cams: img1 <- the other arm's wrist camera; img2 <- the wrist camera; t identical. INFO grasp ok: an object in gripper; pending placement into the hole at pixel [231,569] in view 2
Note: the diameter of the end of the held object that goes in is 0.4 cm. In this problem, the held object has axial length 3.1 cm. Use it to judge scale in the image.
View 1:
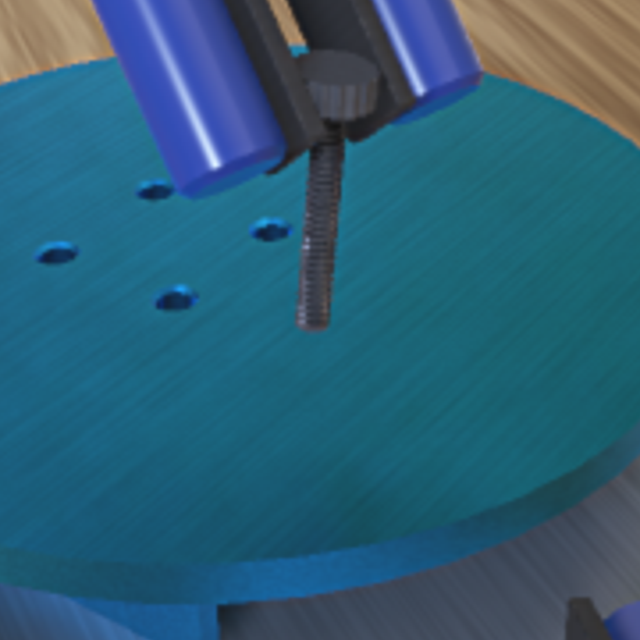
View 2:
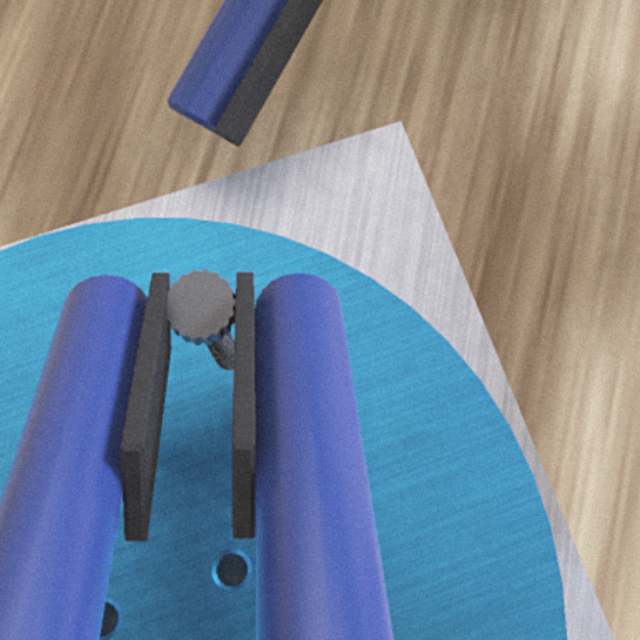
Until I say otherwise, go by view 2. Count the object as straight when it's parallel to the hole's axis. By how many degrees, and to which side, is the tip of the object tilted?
6° to the right
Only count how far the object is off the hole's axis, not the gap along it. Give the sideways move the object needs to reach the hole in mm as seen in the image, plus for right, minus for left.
+1.3 mm
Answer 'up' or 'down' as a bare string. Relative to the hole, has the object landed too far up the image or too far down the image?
up
